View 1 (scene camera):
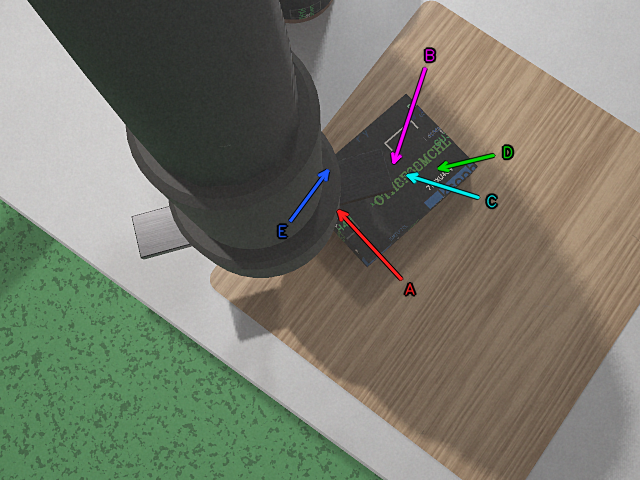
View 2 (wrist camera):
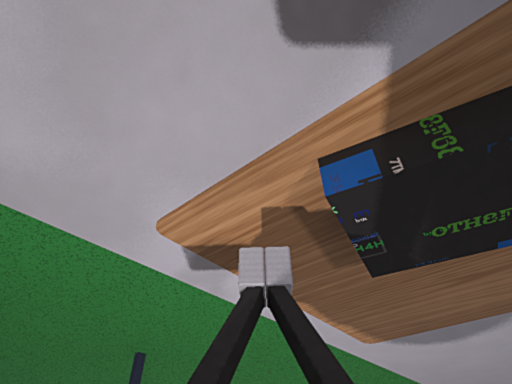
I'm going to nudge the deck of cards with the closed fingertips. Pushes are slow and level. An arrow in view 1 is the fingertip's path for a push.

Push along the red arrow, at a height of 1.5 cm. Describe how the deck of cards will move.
It slides, and turns clockwise by about 40° (seen from above).
